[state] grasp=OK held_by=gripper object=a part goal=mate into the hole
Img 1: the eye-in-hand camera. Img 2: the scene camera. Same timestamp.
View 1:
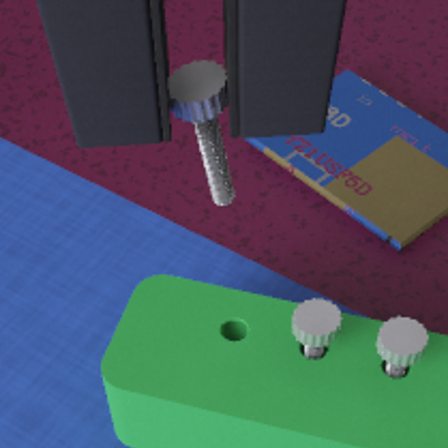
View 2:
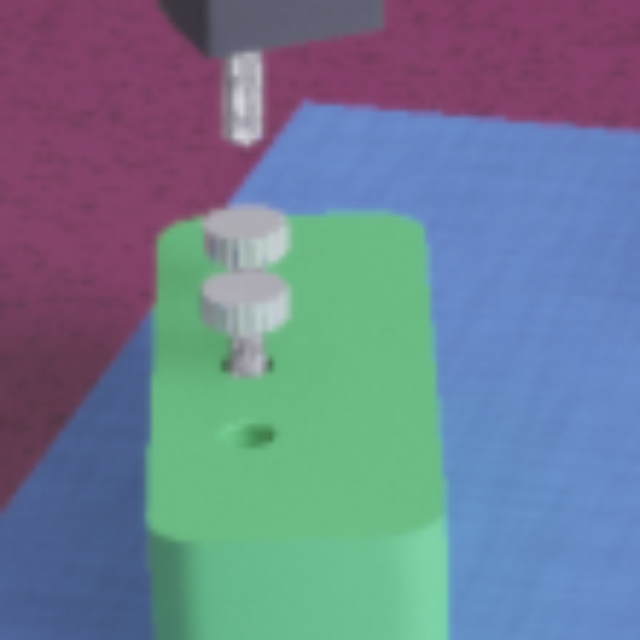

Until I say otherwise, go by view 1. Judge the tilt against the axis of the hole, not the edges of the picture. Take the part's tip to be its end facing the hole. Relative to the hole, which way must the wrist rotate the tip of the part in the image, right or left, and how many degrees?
Left, 9.1 degrees
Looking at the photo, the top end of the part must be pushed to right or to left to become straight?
right
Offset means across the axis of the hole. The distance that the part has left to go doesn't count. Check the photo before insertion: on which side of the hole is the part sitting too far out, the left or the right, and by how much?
The left, 1.0 mm
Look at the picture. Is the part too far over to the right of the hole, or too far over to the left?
left
